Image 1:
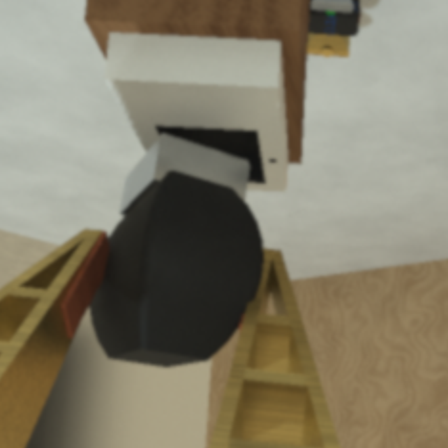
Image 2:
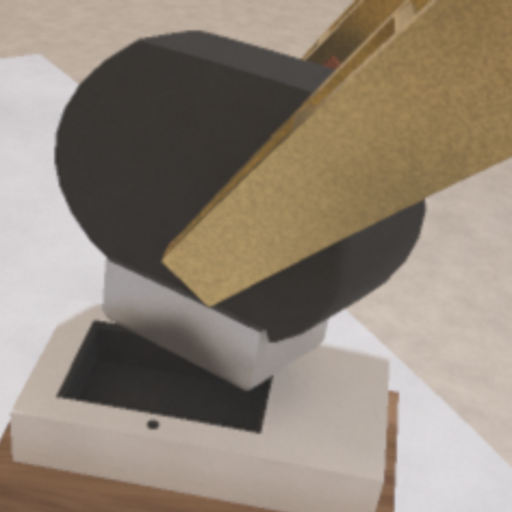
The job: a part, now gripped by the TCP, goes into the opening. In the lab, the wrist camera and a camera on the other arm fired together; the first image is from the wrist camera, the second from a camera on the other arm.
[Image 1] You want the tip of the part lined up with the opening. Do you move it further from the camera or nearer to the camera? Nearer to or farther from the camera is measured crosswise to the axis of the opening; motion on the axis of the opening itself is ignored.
further

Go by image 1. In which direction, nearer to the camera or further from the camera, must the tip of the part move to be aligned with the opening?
further

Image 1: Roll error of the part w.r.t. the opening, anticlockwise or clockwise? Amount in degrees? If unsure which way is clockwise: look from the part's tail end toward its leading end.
clockwise, 29 degrees

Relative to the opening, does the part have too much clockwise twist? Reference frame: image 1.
Yes.

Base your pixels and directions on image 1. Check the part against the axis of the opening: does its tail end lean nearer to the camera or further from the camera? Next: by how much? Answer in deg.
0 degrees

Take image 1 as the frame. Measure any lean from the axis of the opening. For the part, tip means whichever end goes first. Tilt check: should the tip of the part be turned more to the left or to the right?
left

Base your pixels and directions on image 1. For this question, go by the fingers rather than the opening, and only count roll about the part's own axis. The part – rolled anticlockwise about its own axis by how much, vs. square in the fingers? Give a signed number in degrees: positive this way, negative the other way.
-29
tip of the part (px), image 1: (185, 167)
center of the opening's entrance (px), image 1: (215, 157)
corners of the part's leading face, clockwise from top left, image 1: (162, 133), (247, 160), (203, 194), (129, 173)
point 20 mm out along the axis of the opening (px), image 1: (210, 231)
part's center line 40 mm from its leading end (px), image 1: (160, 324)
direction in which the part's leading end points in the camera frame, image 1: [0.11, -0.98, 0.19]
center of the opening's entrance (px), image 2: (171, 372)
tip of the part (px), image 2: (212, 332)
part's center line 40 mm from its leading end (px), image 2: (243, 109)
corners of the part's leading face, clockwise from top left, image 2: (107, 318), (182, 282), (317, 347), (247, 391)
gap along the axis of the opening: 5 mm
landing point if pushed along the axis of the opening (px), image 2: (209, 356)
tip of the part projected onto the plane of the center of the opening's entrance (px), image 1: (186, 147)

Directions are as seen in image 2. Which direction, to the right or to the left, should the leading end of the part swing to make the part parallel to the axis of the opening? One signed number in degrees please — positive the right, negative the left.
1

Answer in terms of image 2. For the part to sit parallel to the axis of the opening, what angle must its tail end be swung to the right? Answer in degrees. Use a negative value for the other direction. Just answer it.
-1

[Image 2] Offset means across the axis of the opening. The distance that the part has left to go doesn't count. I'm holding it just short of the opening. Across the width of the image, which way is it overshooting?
To the right.

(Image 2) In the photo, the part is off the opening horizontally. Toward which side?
The right side
